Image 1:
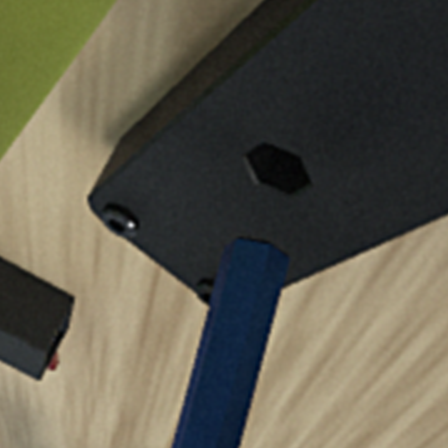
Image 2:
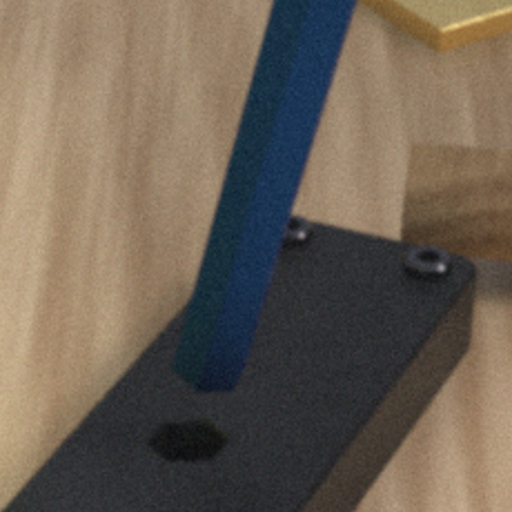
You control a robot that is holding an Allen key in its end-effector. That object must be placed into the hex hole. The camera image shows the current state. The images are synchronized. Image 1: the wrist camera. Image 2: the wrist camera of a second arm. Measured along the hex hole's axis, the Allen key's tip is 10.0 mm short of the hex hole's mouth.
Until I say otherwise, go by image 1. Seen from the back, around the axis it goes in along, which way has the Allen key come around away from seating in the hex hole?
Counterclockwise
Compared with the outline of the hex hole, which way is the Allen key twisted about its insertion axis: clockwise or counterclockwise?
It's twisted counterclockwise.
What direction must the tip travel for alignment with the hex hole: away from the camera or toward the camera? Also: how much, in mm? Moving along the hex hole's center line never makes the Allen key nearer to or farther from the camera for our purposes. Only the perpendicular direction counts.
Toward, 1 mm
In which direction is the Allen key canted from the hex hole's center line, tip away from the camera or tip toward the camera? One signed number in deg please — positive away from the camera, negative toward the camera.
-12
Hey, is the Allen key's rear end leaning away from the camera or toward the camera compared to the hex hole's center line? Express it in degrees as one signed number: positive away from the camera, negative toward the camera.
12
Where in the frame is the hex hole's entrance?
(277, 171)
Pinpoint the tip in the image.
(258, 248)
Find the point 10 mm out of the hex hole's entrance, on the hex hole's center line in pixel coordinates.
(243, 237)
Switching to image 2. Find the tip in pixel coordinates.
(207, 370)
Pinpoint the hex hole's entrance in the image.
(187, 439)
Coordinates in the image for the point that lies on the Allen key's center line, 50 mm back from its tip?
(312, 9)
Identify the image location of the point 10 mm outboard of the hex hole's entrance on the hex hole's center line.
(187, 364)
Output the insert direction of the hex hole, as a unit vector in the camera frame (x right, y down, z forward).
[0.04, 0.78, 0.62]
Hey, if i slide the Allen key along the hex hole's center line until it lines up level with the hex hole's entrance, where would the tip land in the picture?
(206, 445)
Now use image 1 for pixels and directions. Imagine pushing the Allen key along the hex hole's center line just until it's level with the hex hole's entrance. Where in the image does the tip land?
(290, 183)
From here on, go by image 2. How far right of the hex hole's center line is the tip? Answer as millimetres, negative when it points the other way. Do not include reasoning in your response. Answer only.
2
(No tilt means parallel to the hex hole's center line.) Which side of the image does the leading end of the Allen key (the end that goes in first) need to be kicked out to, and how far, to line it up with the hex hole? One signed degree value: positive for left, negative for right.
-11°
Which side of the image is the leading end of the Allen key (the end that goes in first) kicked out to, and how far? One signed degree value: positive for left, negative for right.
11°
